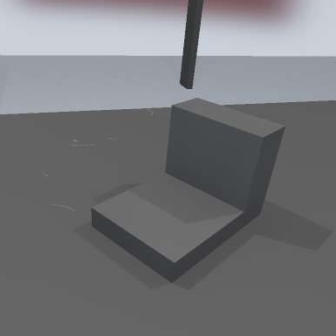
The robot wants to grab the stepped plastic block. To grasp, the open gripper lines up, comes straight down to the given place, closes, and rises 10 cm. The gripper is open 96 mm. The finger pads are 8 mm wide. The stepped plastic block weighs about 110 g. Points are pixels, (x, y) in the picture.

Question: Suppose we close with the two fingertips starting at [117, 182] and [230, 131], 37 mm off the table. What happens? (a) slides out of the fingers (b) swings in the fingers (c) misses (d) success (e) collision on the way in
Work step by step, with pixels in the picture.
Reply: Way in: clear.
The fingers overlap it by 19 mm from their tips.
Width at the pads: 23 mm
Once gripped, the pads press on it head-on.
Weight: about 110 g
Center of mass: [200, 181], 17 mm horizontally from the middle of where it's gripped
The pads can hold that.
Answer: d
